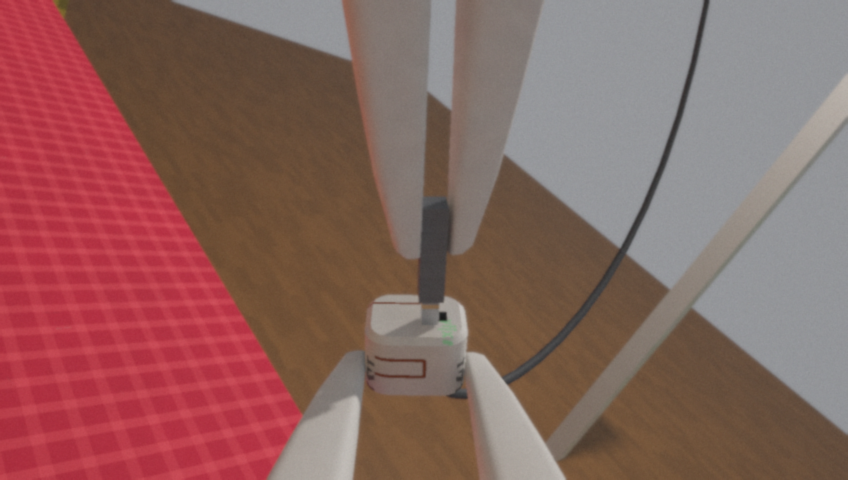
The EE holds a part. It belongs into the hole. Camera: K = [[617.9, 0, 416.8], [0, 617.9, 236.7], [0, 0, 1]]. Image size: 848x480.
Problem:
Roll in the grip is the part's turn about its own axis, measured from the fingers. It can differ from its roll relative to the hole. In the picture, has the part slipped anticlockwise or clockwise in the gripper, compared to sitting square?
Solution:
clockwise

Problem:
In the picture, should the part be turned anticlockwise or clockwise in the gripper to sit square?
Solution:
anticlockwise

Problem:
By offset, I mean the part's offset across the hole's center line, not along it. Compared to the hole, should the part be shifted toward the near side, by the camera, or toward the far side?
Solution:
Toward the far side, 2.5 mm.

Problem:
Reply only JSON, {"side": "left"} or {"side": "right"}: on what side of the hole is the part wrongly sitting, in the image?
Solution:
{"side": "left"}

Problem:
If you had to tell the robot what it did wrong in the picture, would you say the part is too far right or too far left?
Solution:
I'd say it's too far left.

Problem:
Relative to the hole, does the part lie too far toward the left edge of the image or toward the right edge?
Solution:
It lies too far toward the left edge.
